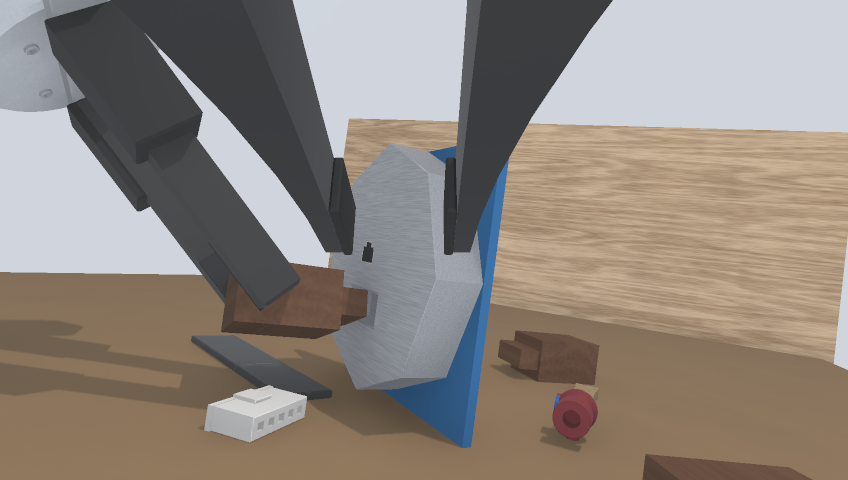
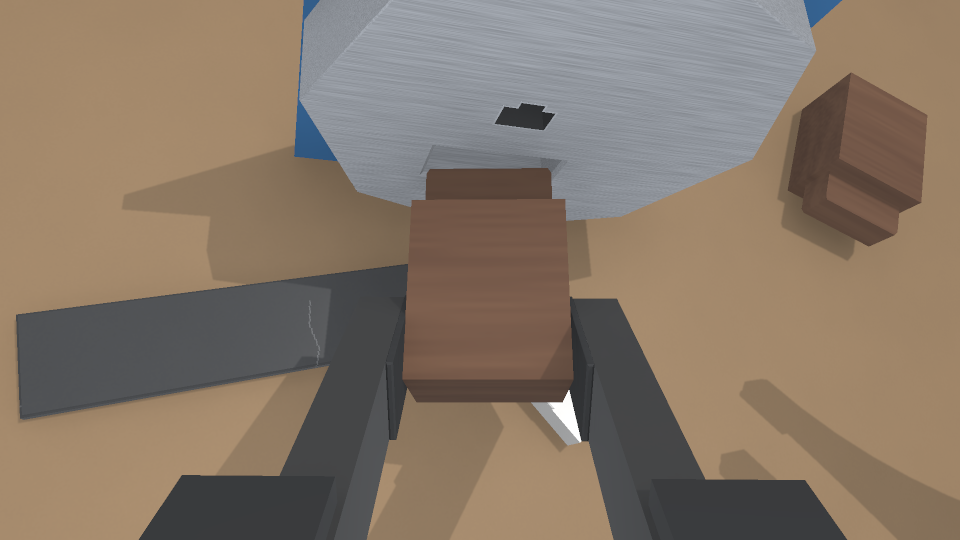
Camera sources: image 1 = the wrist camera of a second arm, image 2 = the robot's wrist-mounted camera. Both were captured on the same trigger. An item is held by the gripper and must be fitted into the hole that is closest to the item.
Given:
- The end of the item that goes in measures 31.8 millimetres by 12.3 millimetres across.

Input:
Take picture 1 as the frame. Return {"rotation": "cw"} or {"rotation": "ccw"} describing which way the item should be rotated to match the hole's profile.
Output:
{"rotation": "cw"}
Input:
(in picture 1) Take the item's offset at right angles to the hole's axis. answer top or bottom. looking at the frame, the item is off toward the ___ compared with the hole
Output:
bottom
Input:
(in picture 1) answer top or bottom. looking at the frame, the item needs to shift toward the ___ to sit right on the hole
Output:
top
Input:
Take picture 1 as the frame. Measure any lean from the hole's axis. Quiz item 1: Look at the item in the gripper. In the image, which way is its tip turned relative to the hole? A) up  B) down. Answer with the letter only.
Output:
B
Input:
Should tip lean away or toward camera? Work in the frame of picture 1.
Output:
away
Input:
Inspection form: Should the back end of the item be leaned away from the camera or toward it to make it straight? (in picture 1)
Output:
The back end should be leaned 3° toward the camera.
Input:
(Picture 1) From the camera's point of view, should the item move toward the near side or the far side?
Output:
Toward the near side.
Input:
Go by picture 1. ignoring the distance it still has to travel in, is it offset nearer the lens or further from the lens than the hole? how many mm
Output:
further from the lens, 0.7 mm
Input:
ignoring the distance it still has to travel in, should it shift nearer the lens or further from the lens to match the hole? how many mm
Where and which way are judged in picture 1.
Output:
nearer the lens, 0.7 mm
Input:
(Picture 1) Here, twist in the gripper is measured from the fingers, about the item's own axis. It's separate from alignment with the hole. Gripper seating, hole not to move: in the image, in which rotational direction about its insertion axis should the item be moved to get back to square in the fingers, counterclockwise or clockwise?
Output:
Clockwise
